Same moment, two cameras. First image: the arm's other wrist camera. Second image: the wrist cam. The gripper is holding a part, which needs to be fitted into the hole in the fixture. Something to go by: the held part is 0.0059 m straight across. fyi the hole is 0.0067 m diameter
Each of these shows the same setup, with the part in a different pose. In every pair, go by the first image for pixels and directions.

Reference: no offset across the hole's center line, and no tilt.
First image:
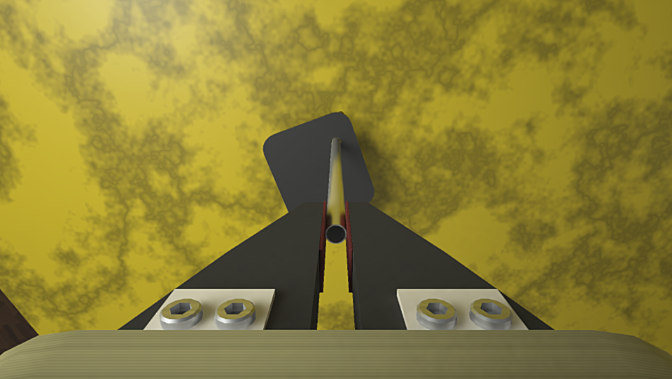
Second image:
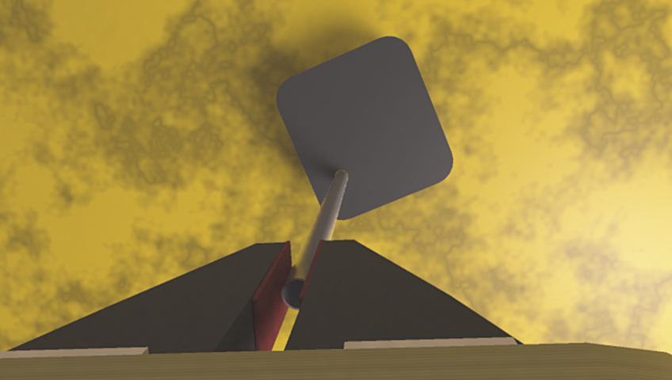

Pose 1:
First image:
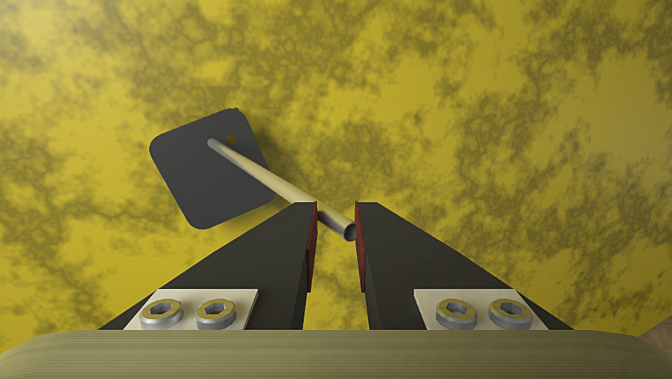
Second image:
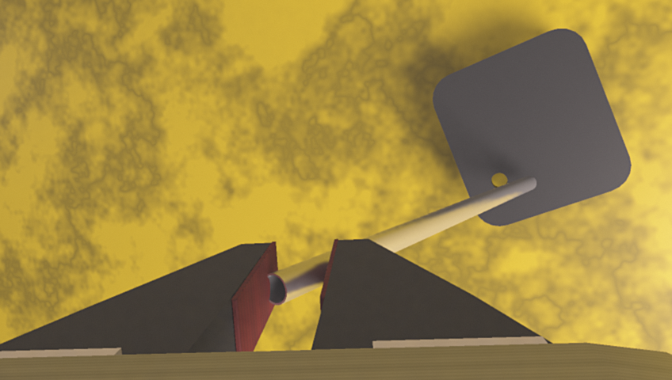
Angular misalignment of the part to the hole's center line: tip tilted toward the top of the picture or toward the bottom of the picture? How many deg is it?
up, 0.7°
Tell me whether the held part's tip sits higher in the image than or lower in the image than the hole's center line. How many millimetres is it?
0 mm
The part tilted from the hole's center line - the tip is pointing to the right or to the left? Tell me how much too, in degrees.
left, 17.5°
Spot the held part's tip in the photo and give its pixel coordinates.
[212, 142]
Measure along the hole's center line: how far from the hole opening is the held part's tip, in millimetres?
Unclear at this size: roughly 0 to 24 mm. A closer look would settle it.

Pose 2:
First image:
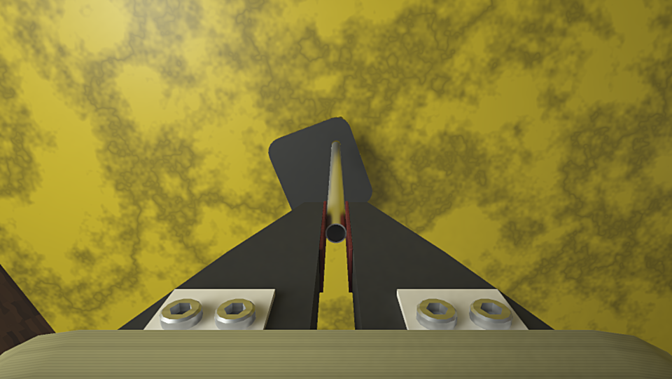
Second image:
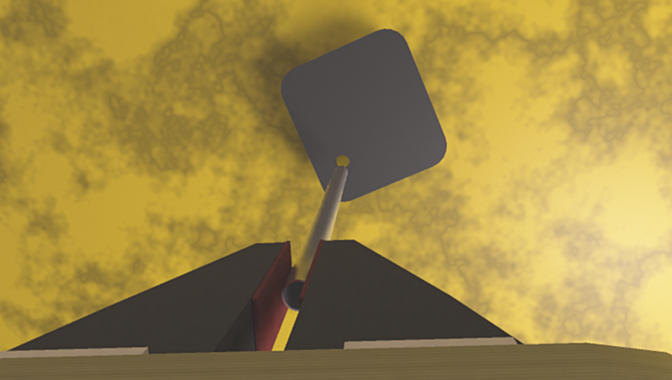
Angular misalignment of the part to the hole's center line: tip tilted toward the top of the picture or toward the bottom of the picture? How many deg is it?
0.0°
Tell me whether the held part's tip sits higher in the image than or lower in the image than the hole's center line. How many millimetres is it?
higher, 2 mm
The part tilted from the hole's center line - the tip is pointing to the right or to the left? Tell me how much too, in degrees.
0.0°
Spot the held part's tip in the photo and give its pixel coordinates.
[336, 145]
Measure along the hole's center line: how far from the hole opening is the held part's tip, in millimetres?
Unclear at this size: roughly 7 to 35 mm. A closer look would settle it.

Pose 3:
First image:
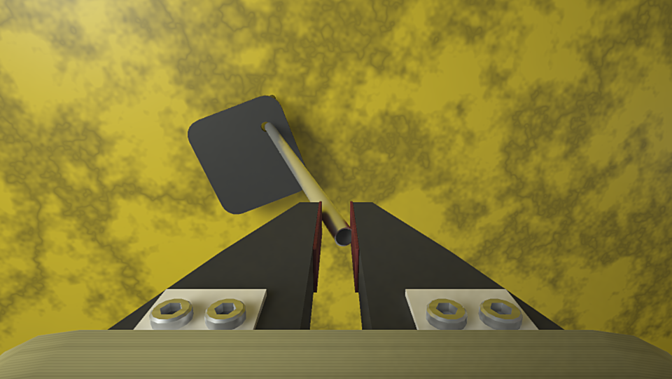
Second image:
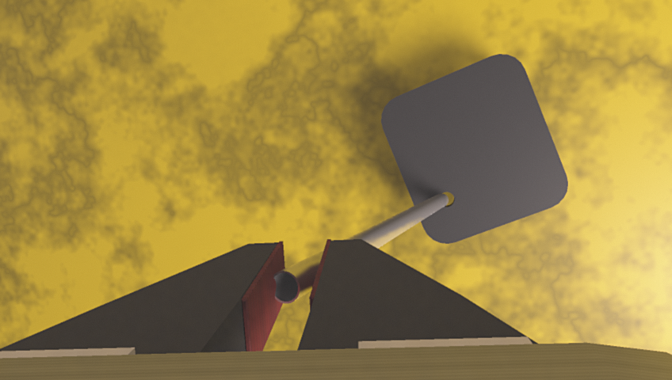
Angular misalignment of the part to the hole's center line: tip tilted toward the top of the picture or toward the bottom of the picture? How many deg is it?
up, 2.8°
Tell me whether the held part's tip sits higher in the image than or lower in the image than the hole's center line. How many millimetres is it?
0 mm
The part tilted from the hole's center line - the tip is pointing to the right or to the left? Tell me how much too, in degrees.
left, 10.6°
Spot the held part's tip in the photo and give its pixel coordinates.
[269, 127]
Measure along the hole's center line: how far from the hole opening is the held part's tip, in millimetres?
Unclear at this size: roughly 0 to 16 mm. A closer look would settle it.

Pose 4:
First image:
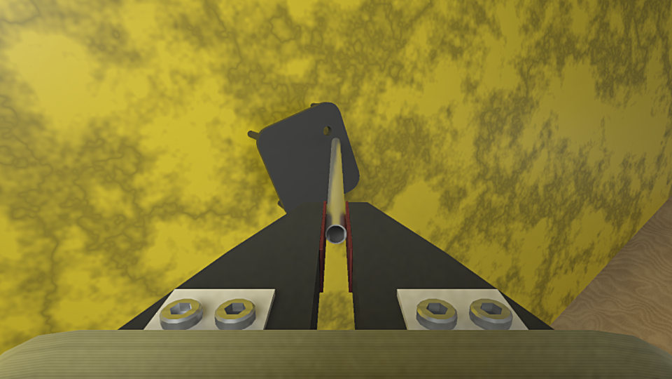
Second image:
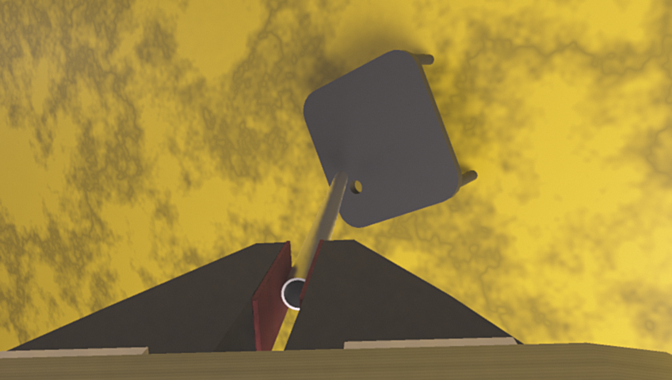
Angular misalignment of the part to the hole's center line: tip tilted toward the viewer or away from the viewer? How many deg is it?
away, 27.8°
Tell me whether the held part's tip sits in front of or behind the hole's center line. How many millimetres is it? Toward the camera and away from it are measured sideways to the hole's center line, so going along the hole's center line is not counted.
behind, 2 mm
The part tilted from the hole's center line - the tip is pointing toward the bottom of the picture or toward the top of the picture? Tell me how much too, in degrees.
up, 8.5°
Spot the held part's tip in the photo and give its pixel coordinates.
[336, 142]
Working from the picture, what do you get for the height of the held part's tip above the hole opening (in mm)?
11 mm

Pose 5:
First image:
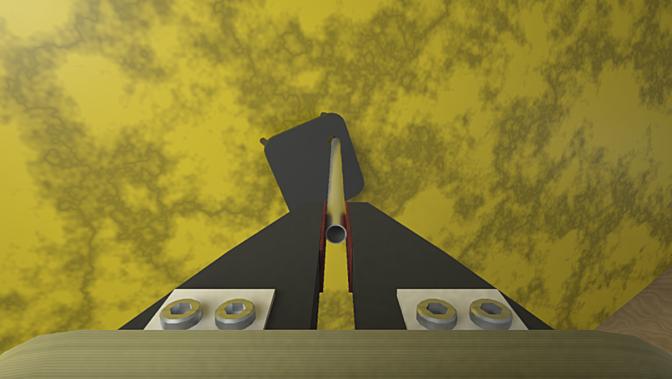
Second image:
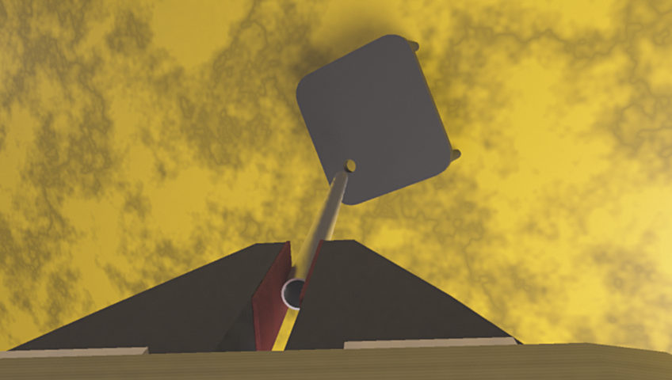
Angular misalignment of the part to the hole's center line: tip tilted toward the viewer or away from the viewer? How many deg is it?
away, 19.3°
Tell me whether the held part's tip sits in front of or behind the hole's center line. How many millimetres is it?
in front, 6 mm
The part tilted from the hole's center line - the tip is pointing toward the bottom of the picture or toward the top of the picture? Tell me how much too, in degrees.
up, 8.7°
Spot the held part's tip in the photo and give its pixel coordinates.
[336, 142]
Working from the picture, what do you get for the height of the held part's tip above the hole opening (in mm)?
23 mm
